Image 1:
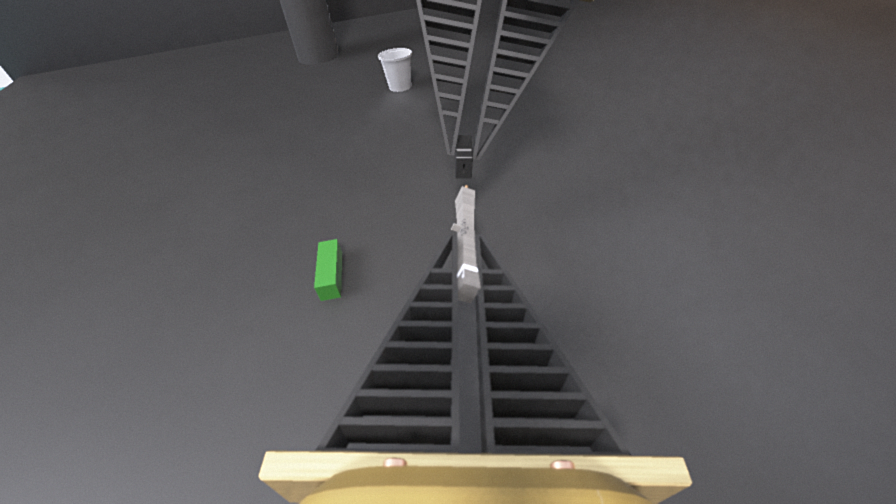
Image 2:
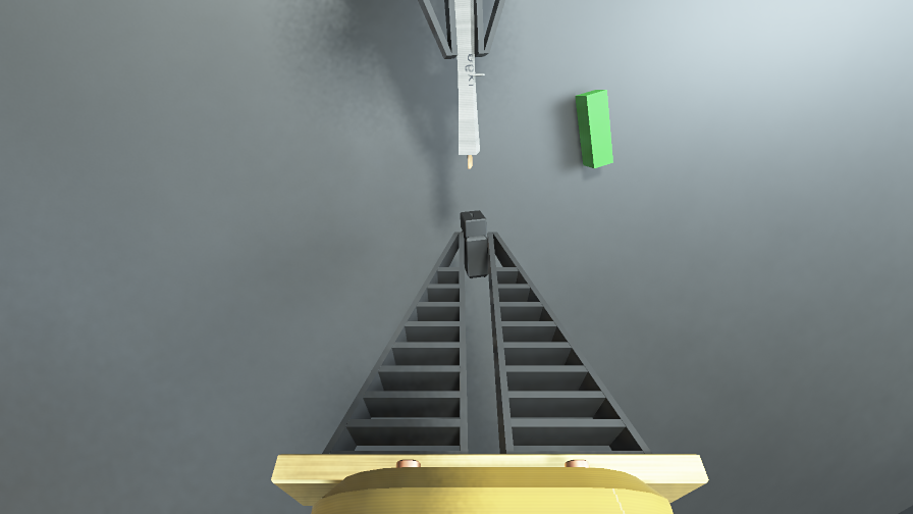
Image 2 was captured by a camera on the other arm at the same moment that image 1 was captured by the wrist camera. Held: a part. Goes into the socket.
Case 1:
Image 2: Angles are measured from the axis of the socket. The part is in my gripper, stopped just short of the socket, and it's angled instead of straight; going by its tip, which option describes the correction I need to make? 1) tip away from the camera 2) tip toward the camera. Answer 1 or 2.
2
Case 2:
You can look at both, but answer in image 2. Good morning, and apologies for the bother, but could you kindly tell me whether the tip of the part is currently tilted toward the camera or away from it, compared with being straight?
Away
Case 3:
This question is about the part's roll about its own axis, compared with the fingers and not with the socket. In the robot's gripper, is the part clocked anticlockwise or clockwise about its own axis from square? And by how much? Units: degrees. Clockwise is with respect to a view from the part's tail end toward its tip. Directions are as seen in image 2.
clockwise, 20°
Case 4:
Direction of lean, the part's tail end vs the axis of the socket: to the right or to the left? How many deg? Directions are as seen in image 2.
right, 1°
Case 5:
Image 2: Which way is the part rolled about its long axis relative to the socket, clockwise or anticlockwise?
clockwise
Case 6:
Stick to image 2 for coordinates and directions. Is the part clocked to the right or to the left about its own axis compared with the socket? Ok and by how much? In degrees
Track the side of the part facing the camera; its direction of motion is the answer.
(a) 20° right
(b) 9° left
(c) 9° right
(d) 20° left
d
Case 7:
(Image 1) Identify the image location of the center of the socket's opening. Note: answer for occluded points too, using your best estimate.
(463, 168)
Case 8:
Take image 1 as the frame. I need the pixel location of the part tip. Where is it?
(464, 189)
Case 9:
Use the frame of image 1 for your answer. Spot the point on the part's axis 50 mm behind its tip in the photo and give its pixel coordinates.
(466, 265)
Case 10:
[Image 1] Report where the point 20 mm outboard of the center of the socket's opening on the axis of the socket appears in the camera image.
(464, 192)
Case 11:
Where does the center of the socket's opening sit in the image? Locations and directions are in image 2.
(472, 215)
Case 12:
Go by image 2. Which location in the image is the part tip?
(470, 167)
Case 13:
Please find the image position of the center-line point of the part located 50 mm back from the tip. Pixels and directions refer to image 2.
(464, 5)
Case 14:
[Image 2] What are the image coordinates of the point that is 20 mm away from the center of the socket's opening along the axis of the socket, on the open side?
(469, 161)
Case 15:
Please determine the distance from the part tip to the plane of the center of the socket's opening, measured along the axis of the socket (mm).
18 mm
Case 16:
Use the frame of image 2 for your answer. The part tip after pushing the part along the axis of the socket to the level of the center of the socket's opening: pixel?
(472, 215)
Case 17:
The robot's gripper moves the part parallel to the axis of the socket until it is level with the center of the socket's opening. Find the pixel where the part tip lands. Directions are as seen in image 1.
(464, 168)
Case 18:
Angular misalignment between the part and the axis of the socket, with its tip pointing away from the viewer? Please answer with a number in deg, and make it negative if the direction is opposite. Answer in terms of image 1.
2
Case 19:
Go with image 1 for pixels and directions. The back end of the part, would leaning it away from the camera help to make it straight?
Yes
